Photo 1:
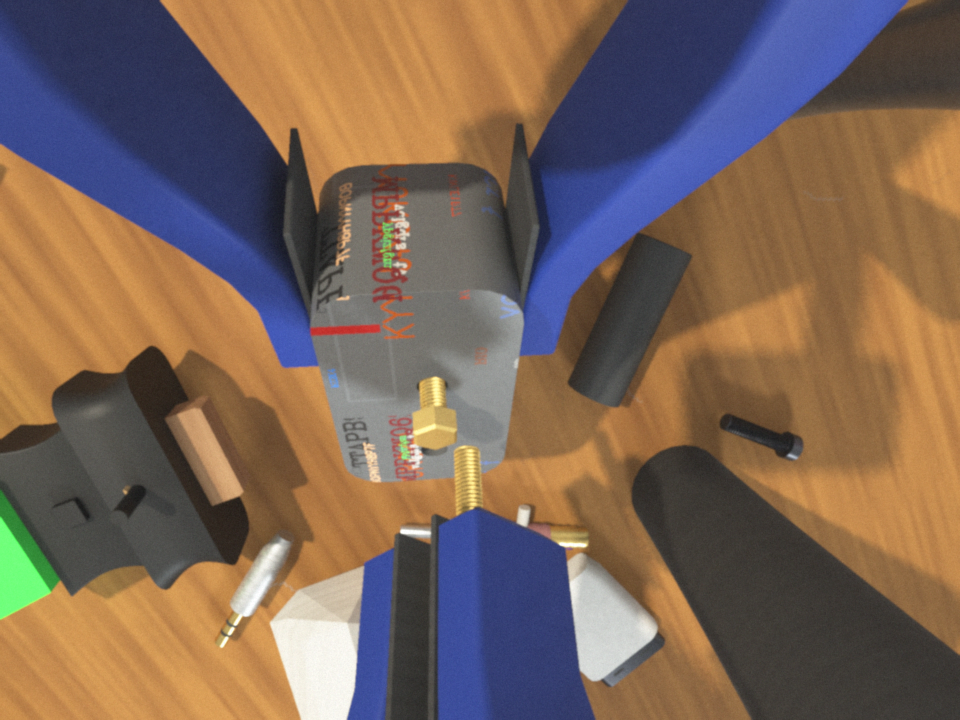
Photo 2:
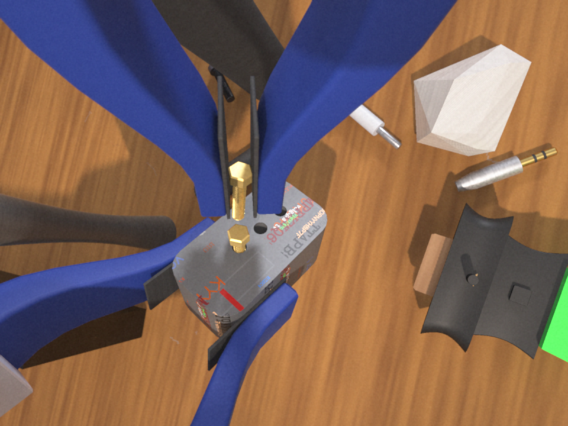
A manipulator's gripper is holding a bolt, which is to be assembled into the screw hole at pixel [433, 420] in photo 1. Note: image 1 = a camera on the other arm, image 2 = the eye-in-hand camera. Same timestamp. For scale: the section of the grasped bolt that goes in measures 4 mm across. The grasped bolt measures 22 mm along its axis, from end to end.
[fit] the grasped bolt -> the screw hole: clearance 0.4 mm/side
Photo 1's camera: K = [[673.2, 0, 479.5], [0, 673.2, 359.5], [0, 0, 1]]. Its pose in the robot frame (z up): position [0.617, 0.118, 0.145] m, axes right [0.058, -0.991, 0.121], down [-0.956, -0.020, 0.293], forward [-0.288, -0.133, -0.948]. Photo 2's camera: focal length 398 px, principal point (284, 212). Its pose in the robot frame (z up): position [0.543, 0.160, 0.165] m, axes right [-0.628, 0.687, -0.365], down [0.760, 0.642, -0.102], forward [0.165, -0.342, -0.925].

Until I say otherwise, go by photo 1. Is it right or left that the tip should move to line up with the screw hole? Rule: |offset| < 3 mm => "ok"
left
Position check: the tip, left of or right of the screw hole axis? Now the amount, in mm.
right, 5 mm
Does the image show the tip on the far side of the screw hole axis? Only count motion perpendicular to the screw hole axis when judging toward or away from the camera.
no
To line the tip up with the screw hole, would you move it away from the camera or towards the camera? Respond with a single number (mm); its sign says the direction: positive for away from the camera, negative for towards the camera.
5
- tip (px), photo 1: (466, 450)
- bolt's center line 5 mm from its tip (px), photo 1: (468, 481)
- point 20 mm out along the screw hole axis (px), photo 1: (440, 537)
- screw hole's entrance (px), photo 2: (260, 228)
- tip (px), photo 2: (238, 215)
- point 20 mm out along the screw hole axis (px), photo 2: (261, 193)
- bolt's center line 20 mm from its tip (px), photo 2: (240, 175)
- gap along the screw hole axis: 9 mm
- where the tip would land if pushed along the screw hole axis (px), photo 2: (239, 230)
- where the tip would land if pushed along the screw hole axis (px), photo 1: (462, 400)
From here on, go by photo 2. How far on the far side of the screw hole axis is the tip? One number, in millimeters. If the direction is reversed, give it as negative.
-1
